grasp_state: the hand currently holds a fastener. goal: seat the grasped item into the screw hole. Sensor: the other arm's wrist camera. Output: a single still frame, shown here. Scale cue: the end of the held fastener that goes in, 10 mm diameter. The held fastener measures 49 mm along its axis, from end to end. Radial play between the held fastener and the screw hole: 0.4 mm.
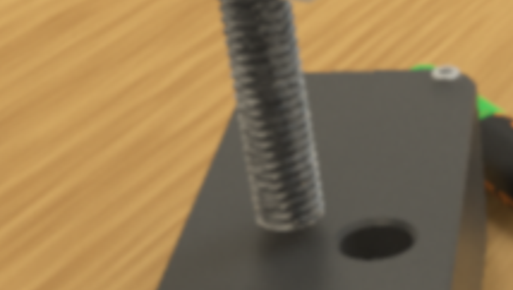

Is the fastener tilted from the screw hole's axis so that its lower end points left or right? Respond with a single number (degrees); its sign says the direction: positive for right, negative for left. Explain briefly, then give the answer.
Lower end at (290,216)
30 mm back along its center line: (258,21)
If it were straight, that would be at (261,21)
The difference has a component of 3.1 px left
At about 7.54 px/mm, that's 3.1 / 7.54 = 0.4 mm
Its top leans asin(0.4 / 30) = 1° that way, so its lower end points right
Final answer: 1
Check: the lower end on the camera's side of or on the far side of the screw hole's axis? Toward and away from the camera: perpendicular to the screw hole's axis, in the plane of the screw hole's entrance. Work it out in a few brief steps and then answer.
Lower end at (290,216), screw hole at (375,238)
Gap along the axis ≈ 2.2 mm
Pushed straight in, it lands at (292,229)
Its miss has a component of 18.7 px away from the camera
Scale that way ≈ 3.4 px/mm
Offset = 18.7 / 3.4 = 5.5 mm
Final answer: far side
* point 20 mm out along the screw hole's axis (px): (361,112)
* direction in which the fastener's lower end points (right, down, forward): [0.05, 0.84, 0.54]
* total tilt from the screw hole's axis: 1 deg
